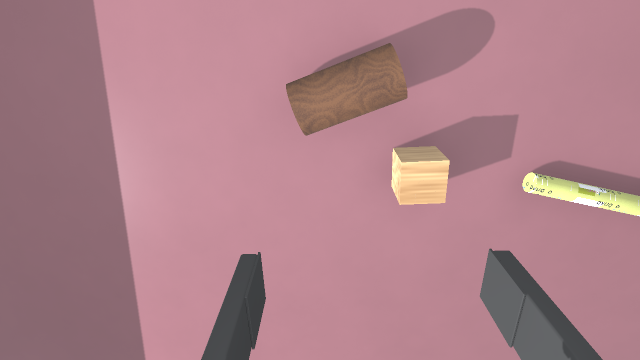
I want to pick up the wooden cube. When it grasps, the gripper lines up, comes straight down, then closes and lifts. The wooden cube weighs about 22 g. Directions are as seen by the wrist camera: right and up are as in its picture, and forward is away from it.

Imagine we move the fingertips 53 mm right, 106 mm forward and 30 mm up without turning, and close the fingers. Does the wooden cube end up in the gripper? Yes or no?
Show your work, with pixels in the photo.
Open fingertips: (364, 190) and (486, 188)
Their height above the table: 42 mm
Way in: clear.
Between the pads: nothing. They close 9 mm short of it.
Answer: No
